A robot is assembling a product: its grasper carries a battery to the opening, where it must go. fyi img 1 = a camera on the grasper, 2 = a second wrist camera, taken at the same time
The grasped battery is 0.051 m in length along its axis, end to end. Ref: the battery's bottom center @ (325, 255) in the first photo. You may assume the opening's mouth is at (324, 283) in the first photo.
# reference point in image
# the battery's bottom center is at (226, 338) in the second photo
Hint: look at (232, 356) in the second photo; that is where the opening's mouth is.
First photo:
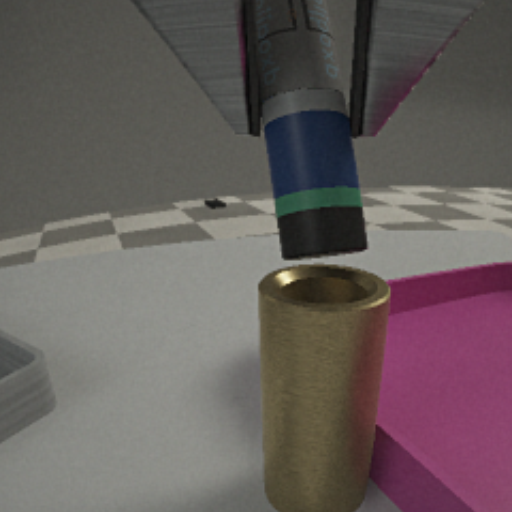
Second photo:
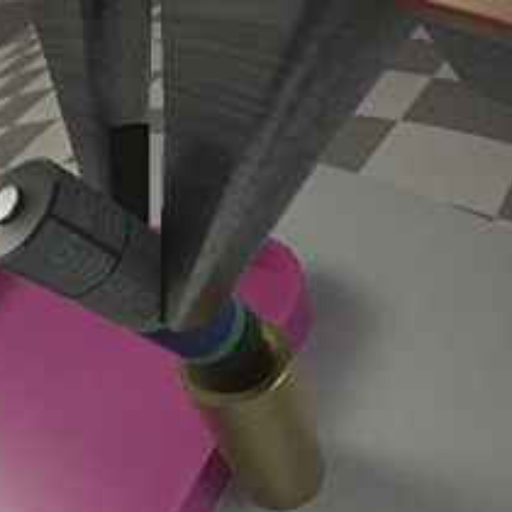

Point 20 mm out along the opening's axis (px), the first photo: (327, 165)
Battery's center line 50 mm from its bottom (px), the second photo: (11, 207)
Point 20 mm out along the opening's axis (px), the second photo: (196, 281)
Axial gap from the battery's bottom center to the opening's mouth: 5 mm
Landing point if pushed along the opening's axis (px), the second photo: (234, 355)
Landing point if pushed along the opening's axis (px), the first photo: (324, 284)

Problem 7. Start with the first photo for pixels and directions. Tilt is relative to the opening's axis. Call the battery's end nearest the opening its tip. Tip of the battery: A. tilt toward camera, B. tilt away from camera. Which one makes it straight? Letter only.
B

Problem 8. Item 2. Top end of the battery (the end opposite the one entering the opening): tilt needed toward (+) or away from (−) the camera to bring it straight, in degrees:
19.3°

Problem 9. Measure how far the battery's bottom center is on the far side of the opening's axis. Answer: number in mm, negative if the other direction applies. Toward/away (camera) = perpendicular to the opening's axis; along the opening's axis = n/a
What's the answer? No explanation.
0

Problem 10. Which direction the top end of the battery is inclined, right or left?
It is inclined to the left.

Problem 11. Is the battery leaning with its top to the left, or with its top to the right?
Top to the left

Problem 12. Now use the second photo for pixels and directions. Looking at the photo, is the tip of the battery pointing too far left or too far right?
It's pointing too far right.
